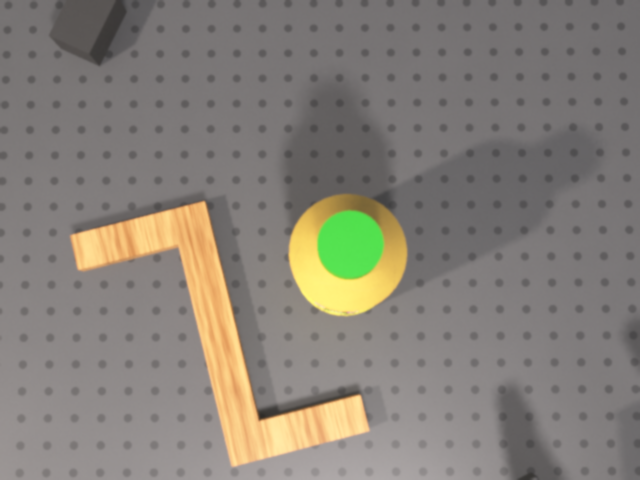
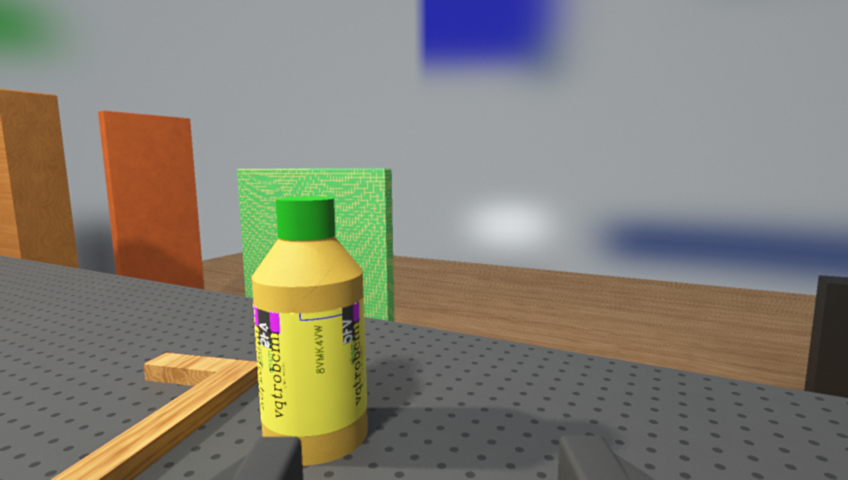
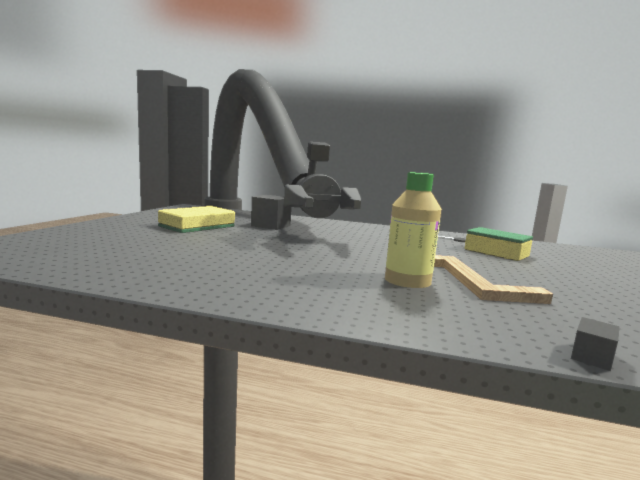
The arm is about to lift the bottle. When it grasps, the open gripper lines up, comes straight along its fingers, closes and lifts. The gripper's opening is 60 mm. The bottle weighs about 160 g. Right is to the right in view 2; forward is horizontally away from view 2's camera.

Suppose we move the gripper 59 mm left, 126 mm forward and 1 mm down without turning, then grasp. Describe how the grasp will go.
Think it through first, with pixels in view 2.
Open fingertips: (248, 308) and (368, 307)
Their height above the table: 70 mm
Way in: clear.
The fingers overlap it by 23 mm from their tips.
Width at the pads: 52 mm
Once gripped, the pads press on it about 10° from head-on.
Weight: about 160 g
Center of mass: (312, 339)
The pads can hold that.
Answer: It's held firmly, and lifts cleanly.

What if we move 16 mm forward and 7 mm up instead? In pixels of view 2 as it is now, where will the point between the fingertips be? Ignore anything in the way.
(429, 398)

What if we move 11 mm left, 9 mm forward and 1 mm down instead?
(387, 441)
